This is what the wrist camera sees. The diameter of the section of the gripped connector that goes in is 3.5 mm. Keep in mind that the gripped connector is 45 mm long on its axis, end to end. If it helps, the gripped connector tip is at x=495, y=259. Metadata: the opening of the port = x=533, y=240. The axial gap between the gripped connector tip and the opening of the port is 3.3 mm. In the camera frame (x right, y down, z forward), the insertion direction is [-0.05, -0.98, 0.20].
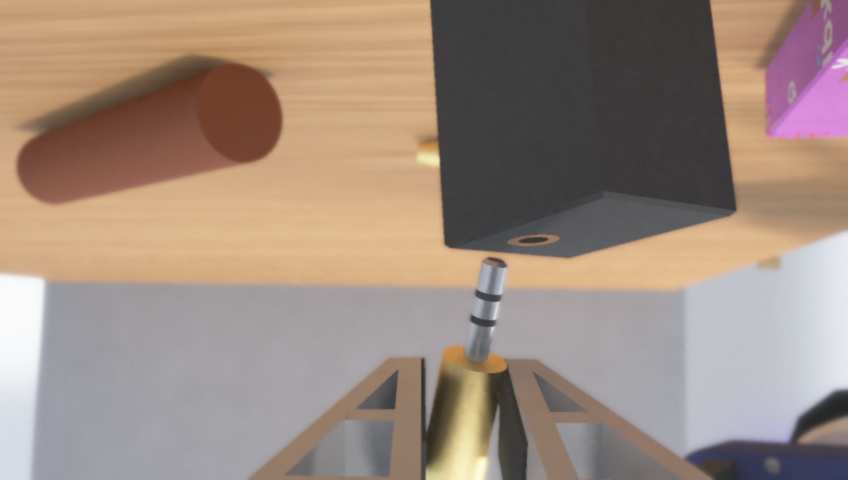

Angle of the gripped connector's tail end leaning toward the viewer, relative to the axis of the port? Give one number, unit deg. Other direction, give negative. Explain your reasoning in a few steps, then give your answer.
If it were straight, the gripped connector would be seen about 80° from end-on
It's seen about 104° from end-on
Its tail end leans 104 - 80 = 24° away from the viewer, so its tip points toward the viewer
Answer: -24
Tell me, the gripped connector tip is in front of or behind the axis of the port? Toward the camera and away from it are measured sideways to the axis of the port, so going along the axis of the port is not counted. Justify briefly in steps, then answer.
Tip at x=495, y=259, port at x=533, y=240
Gap along the axis ≈ 3.3 mm
Pushed straight in, it lands at x=493, y=234
Its miss has a component of 8.4 px toward the viewer
Scale that way ≈ 1.54 px/mm
Offset = 8.4 / 1.54 = 5.5 mm
Answer: in front
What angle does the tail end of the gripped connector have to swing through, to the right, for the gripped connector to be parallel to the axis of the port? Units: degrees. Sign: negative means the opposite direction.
16
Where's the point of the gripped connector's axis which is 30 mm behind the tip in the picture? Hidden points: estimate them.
x=452, y=465
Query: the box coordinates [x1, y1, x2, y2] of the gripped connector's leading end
[486, 256, 504, 262]
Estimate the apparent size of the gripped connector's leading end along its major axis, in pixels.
19 px
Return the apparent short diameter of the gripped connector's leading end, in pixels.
5 px
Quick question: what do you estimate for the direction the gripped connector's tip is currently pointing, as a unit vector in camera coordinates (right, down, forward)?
[0.18, -0.95, -0.25]
